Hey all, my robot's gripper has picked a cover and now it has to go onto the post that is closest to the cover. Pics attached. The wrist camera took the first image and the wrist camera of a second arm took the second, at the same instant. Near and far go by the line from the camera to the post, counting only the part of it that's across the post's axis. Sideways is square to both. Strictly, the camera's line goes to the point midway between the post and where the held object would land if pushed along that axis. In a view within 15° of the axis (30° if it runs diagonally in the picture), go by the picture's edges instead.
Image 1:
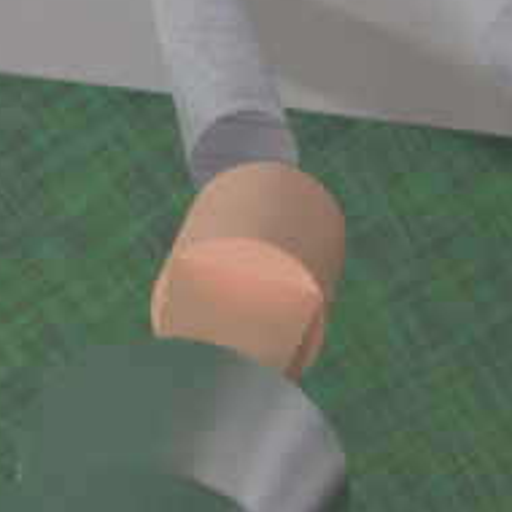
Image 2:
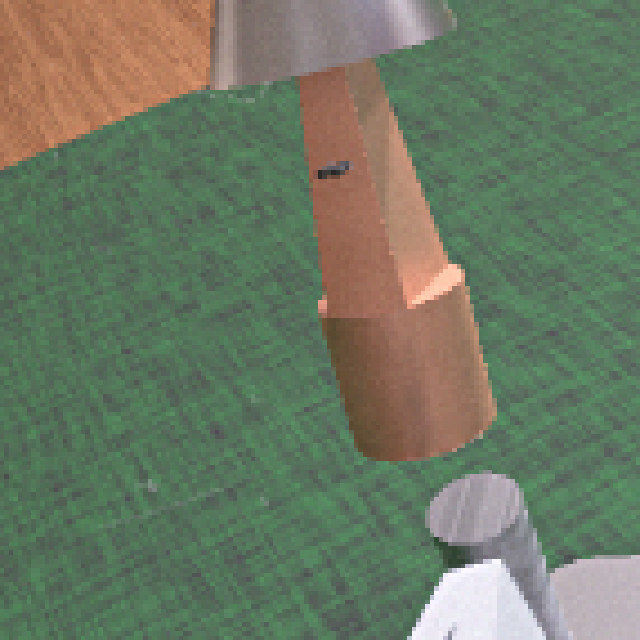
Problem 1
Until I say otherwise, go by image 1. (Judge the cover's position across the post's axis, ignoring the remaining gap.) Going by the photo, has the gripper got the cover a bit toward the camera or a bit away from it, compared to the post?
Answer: A bit away from the camera, 2 mm.
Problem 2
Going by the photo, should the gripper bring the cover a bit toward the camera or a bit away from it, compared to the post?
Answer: A bit toward the camera, 2 mm.
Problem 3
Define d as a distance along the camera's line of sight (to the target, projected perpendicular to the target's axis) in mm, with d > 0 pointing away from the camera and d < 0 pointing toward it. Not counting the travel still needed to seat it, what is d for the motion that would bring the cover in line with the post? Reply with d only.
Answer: -2
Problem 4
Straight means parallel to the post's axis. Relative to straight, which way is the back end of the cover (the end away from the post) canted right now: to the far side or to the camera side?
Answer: Camera side
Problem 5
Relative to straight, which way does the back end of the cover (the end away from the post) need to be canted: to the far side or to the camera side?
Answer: Far side
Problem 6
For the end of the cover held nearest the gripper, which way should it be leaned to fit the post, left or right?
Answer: right
